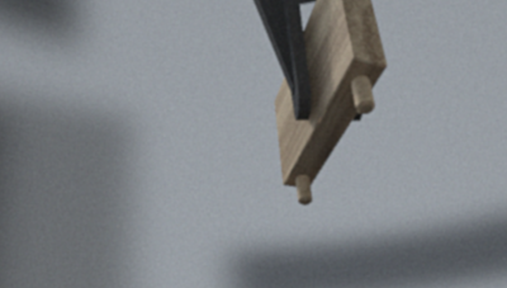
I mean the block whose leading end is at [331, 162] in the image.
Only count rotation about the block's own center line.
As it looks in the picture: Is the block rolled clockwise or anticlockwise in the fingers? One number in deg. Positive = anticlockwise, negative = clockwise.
-14
